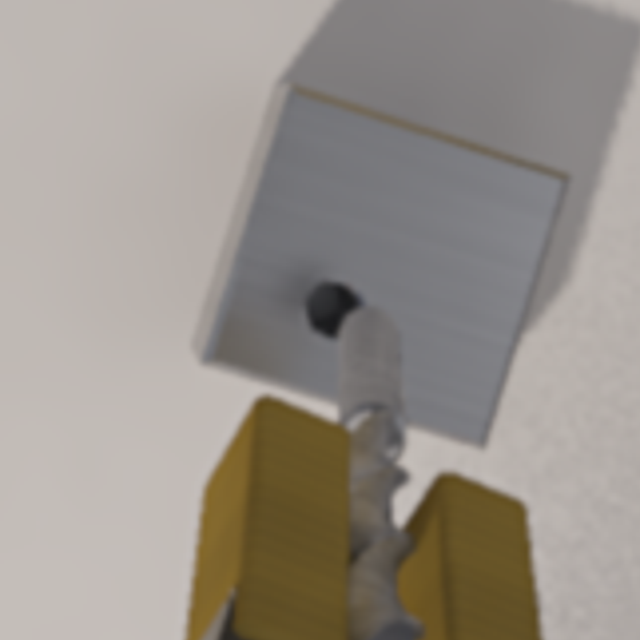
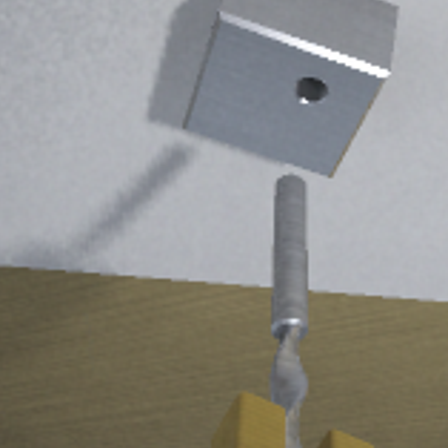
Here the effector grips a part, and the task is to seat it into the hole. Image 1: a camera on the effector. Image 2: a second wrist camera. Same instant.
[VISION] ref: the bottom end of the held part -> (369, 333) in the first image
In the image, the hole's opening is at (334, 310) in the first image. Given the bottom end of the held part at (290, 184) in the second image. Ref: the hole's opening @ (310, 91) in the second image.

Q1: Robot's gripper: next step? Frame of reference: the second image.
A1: Tilt the part's back end 7° left and 9° away from the camera, pivoting on its leading end. Then push it straight in.
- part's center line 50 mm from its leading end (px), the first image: (373, 489)
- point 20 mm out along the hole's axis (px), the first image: (358, 327)
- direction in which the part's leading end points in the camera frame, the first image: [0.00, -0.15, 0.99]
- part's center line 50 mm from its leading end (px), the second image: (288, 398)
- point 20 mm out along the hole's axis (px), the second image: (296, 162)
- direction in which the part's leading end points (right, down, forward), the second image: [0.01, -0.72, 0.69]
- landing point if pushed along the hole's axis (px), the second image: (309, 90)
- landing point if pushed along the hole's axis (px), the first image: (336, 310)

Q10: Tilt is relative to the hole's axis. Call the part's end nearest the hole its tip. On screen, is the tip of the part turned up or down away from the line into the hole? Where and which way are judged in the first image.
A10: up

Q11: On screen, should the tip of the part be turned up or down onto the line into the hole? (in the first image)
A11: down
